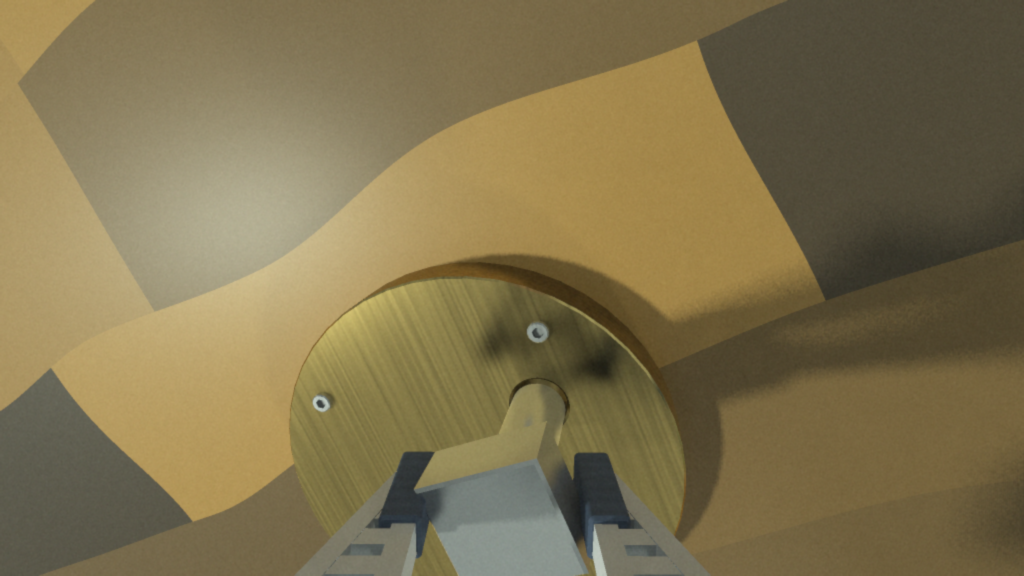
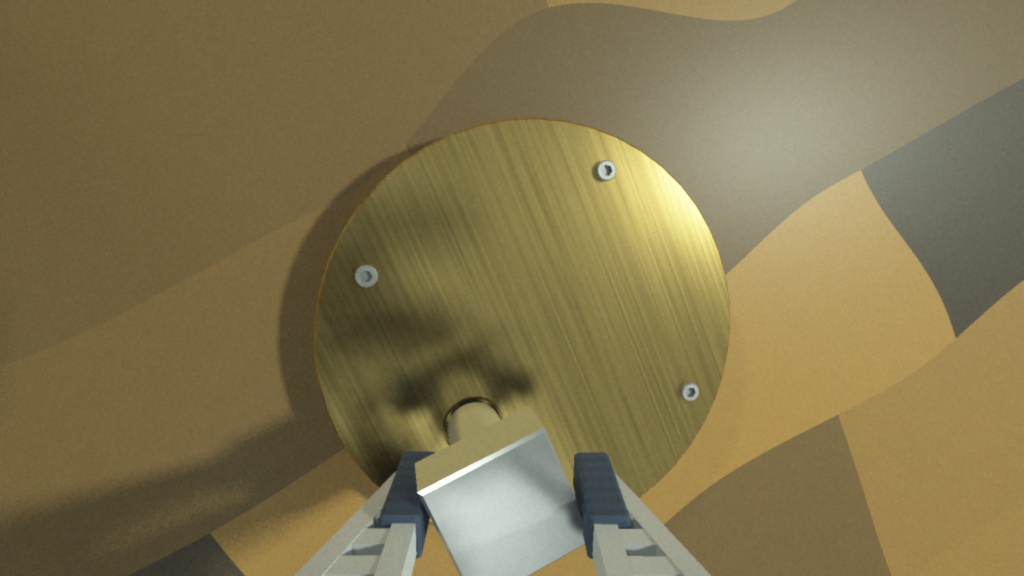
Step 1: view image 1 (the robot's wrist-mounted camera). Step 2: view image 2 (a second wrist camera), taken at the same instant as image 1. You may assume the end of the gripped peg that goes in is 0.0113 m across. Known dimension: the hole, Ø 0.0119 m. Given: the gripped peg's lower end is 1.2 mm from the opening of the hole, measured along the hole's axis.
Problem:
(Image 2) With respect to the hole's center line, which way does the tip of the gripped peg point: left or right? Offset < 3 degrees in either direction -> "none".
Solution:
none
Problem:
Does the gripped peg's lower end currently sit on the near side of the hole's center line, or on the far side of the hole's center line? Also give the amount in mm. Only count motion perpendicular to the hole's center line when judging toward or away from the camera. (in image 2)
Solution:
0.1 mm to the far side
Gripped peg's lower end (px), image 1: (538, 408)
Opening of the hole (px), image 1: (539, 405)
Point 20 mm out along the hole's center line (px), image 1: (521, 462)
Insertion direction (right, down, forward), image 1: [0.19, -0.30, 0.94]
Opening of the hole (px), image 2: (473, 426)
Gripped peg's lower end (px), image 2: (474, 428)
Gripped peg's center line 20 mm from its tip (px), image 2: (491, 470)
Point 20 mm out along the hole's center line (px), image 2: (489, 466)
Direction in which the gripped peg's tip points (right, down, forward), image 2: [-0.22, -0.11, 0.97]
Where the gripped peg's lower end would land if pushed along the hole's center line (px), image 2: (473, 426)
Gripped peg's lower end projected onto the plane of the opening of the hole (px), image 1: (539, 405)
